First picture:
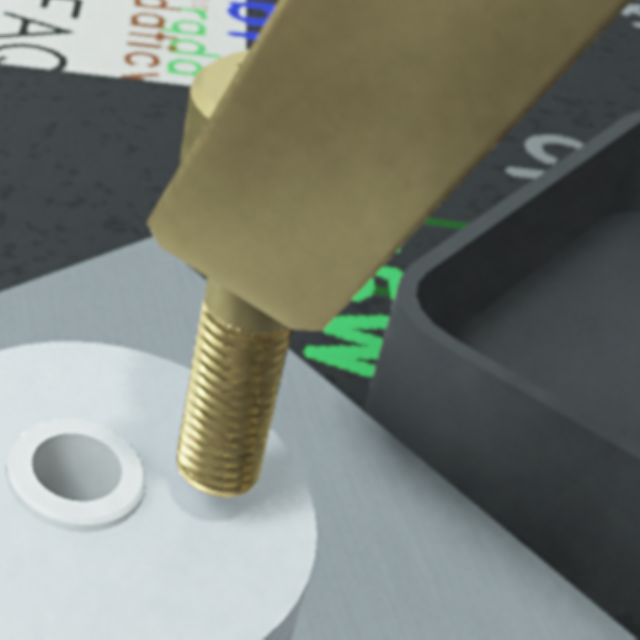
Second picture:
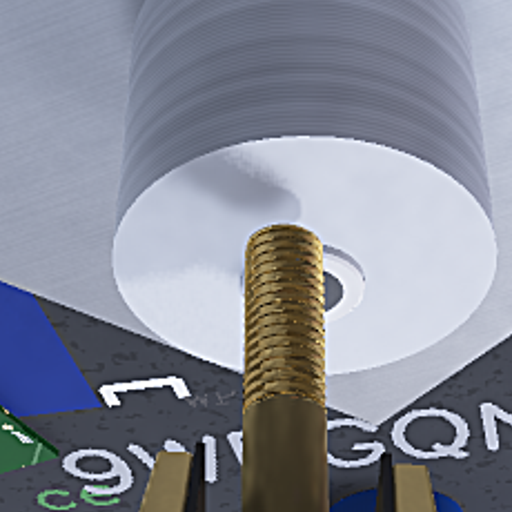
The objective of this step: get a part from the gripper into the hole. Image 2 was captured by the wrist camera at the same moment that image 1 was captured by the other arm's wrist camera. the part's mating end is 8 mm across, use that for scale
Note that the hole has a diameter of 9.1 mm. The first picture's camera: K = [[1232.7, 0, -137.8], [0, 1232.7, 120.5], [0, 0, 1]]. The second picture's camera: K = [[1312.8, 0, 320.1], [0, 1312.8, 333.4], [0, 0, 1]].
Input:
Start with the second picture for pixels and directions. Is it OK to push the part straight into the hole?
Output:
No. Move the part 1.9 mm right and 13.0 mm away from the camera. Then push it straight in.
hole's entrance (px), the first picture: [76, 466]
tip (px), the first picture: [216, 467]
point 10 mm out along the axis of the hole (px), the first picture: [84, 393]
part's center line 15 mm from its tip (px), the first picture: [240, 349]
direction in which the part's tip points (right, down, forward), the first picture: [0.01, 0.85, 0.53]
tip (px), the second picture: [284, 246]
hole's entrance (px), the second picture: [302, 292]
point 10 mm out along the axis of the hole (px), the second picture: [303, 367]
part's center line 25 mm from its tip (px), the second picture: [284, 462]
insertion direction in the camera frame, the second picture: [-0.02, -0.82, 0.58]
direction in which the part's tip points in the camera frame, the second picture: [-0.02, -0.82, 0.58]
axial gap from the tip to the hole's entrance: 4.0 mm
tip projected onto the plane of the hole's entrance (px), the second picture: [283, 216]
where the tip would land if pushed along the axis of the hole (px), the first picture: [211, 496]
